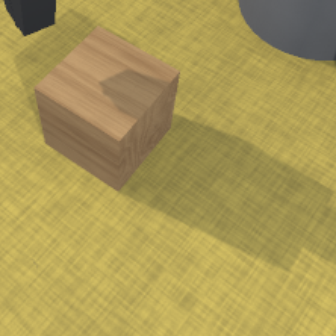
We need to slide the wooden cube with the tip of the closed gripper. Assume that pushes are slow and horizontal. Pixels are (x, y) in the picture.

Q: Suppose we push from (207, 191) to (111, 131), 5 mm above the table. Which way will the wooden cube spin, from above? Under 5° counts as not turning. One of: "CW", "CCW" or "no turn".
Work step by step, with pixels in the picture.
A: In the picture, it goes mostly left.
The center of mass is at (108, 109). Projected to the push's height, it's at (108, 129).
The push's line passes through the center of mass.
Pushing left, through the center of mass, slides it with almost no turn.
Answer: no turn
